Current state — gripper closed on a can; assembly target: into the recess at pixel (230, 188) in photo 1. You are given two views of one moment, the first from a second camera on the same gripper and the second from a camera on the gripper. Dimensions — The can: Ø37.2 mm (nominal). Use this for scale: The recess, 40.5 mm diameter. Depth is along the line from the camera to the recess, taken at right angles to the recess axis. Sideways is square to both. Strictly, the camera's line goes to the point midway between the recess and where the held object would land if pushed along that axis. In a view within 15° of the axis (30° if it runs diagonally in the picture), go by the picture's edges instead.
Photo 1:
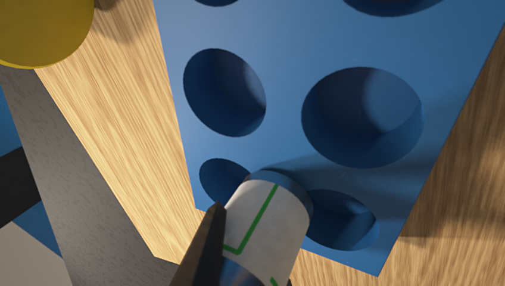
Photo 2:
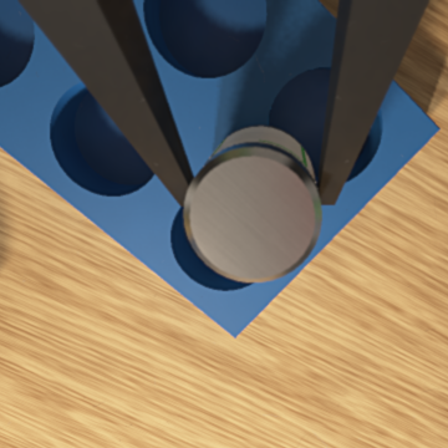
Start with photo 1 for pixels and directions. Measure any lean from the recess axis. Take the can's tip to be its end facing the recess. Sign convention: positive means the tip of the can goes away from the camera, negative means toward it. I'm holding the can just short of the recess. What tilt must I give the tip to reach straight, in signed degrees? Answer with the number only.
2
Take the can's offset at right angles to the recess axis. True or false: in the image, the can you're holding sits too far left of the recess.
False
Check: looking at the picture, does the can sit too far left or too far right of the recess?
Too far right
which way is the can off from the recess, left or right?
right
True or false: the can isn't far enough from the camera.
True
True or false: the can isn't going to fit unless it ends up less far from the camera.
False
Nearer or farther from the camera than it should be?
nearer
